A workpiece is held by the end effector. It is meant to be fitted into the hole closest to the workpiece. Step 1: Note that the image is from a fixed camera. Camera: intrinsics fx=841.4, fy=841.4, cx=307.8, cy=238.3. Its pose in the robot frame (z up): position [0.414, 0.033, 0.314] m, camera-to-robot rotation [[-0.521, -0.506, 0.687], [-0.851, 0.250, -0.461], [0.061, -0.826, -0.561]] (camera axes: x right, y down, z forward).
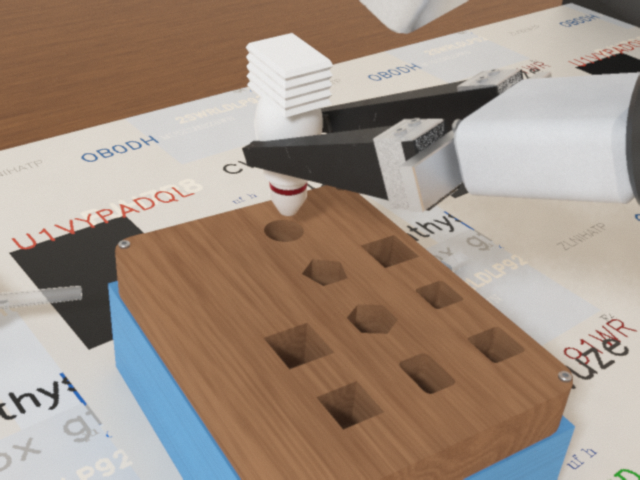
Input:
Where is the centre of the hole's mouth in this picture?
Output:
[283, 230]

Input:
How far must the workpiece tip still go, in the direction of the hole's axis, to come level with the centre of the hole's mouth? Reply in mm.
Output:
12.3 mm

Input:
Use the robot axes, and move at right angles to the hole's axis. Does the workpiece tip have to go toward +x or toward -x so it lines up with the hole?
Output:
+x

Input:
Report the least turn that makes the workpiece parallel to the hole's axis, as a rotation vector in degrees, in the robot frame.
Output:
[4, 1, 0]

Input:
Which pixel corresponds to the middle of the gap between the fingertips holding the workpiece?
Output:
[277, 136]

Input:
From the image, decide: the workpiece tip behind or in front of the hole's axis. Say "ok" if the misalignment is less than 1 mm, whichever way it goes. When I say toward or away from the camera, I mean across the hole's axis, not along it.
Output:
In front

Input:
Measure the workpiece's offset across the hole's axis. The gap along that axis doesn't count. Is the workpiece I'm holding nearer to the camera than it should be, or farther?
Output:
It's nearer than it should be.

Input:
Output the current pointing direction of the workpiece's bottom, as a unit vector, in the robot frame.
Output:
[0.03, -0.07, -1.00]

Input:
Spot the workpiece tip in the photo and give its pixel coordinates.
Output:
[288, 210]

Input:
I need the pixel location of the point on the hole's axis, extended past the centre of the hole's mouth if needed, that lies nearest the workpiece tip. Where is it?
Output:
[285, 208]

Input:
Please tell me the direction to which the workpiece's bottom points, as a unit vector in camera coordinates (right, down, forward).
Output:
[-0.02, 0.79, 0.61]

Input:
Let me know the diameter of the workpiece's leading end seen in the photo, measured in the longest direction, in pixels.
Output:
18 px

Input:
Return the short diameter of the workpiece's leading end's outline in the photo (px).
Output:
10 px

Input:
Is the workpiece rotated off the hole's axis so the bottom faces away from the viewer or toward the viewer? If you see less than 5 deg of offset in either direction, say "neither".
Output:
neither

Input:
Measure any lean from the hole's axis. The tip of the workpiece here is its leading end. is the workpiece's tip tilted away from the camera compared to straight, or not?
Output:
yes

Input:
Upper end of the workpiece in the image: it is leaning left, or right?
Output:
left

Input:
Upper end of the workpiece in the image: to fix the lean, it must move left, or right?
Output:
right

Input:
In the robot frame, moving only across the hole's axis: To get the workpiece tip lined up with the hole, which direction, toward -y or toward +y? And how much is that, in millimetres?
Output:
+y, 0.1 mm

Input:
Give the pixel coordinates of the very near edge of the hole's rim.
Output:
[283, 241]

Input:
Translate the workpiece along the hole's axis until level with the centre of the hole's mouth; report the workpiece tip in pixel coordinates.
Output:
[286, 233]

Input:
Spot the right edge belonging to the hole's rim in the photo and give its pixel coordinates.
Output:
[303, 231]

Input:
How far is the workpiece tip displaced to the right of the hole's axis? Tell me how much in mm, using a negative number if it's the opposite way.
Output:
1.4

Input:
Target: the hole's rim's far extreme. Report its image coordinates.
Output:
[284, 219]
